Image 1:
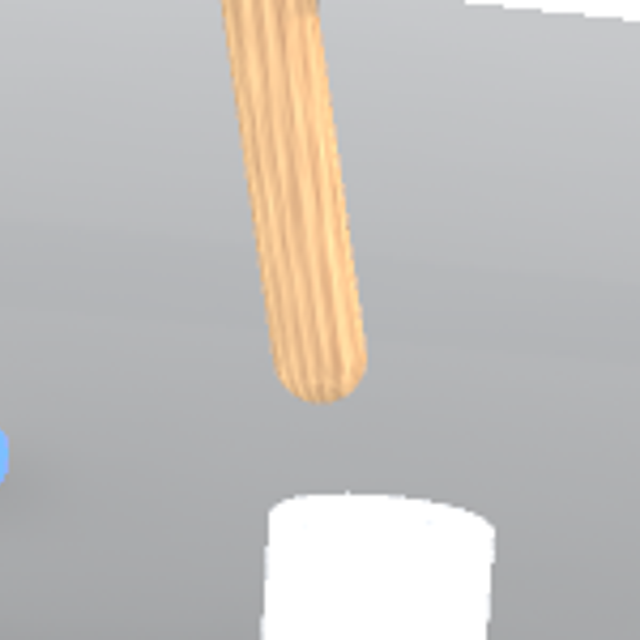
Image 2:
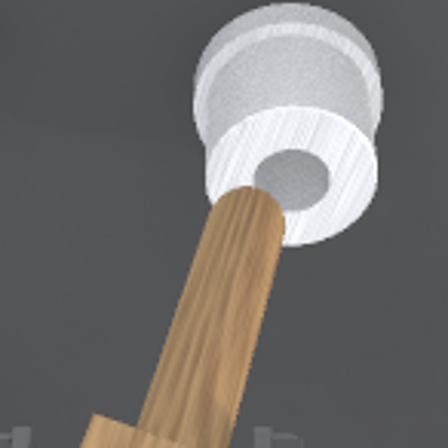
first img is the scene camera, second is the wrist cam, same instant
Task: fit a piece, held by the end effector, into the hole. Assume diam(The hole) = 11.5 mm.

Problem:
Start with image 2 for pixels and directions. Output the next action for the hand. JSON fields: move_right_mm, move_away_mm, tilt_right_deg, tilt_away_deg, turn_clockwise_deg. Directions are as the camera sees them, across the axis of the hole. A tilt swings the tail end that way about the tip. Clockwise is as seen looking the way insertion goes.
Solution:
{"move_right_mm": 5.6, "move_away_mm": 6.0, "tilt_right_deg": 10, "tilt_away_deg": 6, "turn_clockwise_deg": 0}
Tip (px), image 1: (326, 401)
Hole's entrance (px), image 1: (382, 519)
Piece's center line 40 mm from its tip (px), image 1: (275, 47)
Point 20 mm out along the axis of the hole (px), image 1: (394, 346)
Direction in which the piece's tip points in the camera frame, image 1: [0.09, 0.94, 0.33]
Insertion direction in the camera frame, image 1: [-0.11, 0.94, 0.34]
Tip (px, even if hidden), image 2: (253, 204)
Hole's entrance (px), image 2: (291, 181)
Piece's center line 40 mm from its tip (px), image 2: (193, 400)
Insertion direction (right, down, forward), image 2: [0.00, -0.81, 0.59]
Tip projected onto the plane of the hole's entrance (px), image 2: (252, 149)
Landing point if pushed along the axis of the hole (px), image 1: (319, 506)
